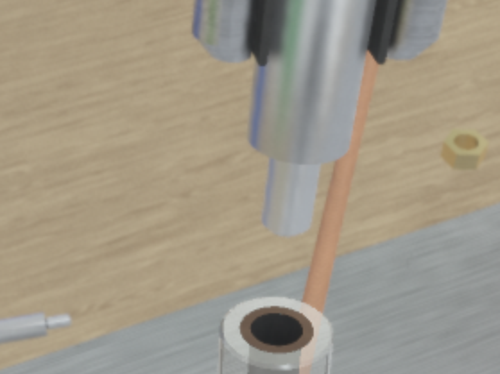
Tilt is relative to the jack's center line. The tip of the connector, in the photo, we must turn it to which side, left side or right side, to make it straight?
right
